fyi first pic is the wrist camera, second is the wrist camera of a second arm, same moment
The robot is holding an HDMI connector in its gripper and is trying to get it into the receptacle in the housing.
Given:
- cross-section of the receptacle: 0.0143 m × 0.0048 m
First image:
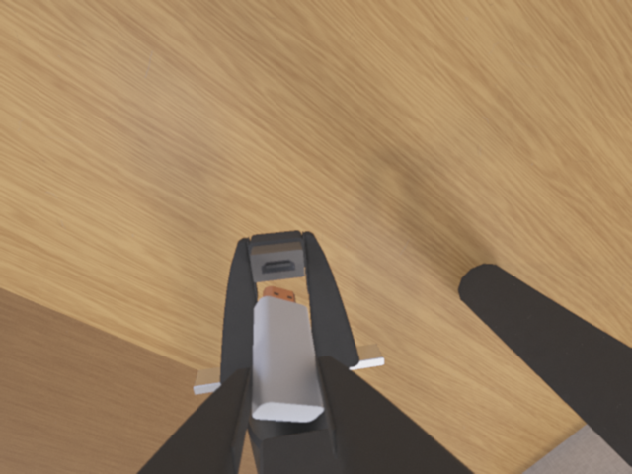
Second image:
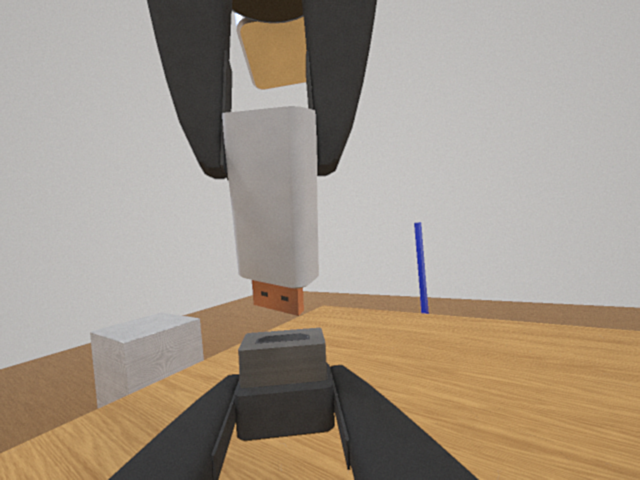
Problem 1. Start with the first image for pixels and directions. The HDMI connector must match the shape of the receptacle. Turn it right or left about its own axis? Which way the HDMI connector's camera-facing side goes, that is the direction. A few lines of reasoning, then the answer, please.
Across its tip, its midline runs from x=264, y=287 to x=294, y=295
Matched to the receptacle, that would run from x=263, y=293 to x=296, y=289
So it's rolled about 31° right
Final answer: left

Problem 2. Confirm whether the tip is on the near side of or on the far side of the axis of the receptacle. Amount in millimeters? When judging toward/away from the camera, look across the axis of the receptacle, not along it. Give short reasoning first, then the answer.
The first image: tip at x=280, y=291, receptacle at x=278, y=266
The second image: tip at x=280, y=307, receptacle at x=283, y=337
Let g be the gap along the axis, d the offset away from the first image's camera, and s the offset to the right in the first image
s ≈ 0.5 mm
In the first image it looks 10.8 mm out along the axis: 0.44 g + 0.9 d = 10.8
In the second image it looks 7.9 mm out along the axis: 0.95 g - 0.32 d - 0.04 s = 7.9
Solving: g = 10.6 mm, d = 6.8 mm
Final answer: 6.8 mm to the far side

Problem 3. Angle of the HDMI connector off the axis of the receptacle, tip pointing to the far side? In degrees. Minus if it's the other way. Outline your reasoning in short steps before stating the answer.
If it were straight, the HDMI connector would be seen about 31° from end-on
It's seen about 47° from end-on
Its tail end leans 47 - 31 = 16° to the far side, so its tip points to the near side
Final answer: -16

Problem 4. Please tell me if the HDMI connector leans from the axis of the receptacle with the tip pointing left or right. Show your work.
Tip at x=280, y=291
30 mm back along its center line: x=284, y=356
If it were straight, that would be at x=281, y=339
The difference has a component of 2.6 px right
At about 3.0 px/mm, that's 2.6 / 3.0 = 0.9 mm
Its tail end leans asin(0.9 / 30) = 2° that way, so its tip points left
Final answer: left

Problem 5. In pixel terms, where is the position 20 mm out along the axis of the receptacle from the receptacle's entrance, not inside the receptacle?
x=278, y=289

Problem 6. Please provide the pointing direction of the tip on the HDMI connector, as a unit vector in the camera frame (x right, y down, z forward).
[-0.16, -0.59, 0.79]

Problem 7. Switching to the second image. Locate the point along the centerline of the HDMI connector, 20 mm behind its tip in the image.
x=275, y=234

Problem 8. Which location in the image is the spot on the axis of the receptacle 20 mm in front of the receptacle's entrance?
x=279, y=269

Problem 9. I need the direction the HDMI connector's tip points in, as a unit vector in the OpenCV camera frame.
[0.02, 0.96, 0.28]

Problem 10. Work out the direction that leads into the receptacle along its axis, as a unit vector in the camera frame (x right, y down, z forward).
[0.05, 1.00, 0.01]

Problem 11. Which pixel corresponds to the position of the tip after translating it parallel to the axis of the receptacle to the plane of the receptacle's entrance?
x=282, y=346

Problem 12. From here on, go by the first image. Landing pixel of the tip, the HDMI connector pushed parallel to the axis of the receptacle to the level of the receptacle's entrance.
x=279, y=279

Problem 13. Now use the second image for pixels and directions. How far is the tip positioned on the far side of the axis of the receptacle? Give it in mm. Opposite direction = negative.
-6.8
